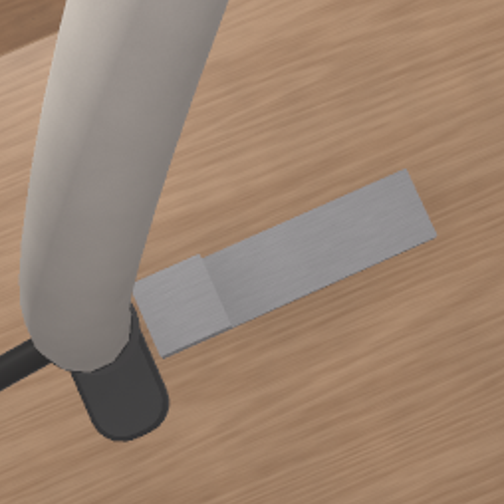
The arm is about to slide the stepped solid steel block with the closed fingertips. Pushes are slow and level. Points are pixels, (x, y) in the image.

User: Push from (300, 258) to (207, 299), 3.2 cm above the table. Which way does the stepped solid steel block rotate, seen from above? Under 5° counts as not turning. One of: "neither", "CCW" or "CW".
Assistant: neither
